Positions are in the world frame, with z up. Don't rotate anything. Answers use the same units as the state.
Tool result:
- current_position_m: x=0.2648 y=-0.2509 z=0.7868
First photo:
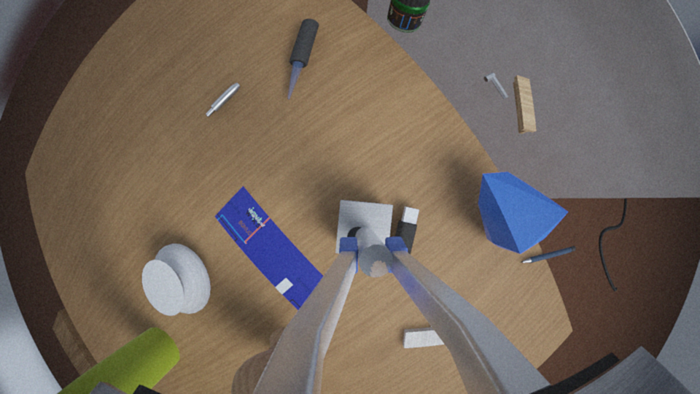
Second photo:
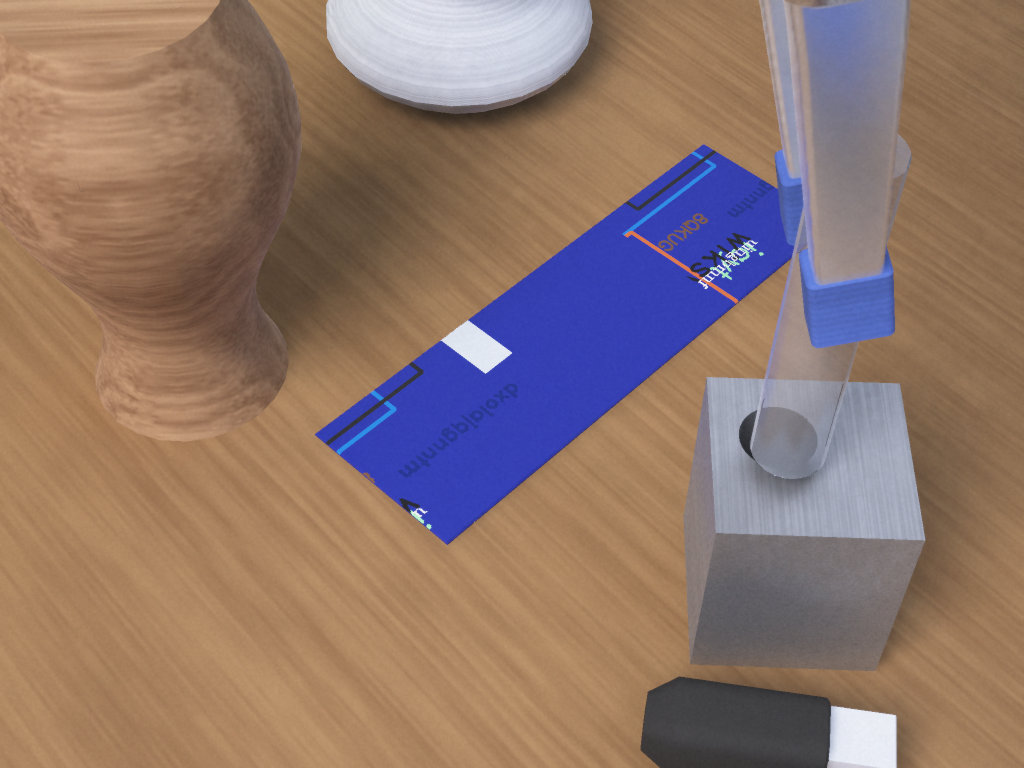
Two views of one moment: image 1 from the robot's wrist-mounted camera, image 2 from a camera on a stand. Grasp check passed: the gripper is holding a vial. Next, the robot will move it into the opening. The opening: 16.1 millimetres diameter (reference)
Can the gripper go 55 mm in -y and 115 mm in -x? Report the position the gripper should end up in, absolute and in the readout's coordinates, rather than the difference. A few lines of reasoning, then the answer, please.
Now at x=0.2648 y=-0.2509 z=0.7868
Move by x=-0.1150 y=-0.0550 z=0.0000
x: 0.2648 - 0.1150 = 0.1498
y: -0.2509 - 0.0550 = -0.3059
z: 0.7868 + 0.0000 = 0.7868
Answer: x=0.1498 y=-0.3059 z=0.7868
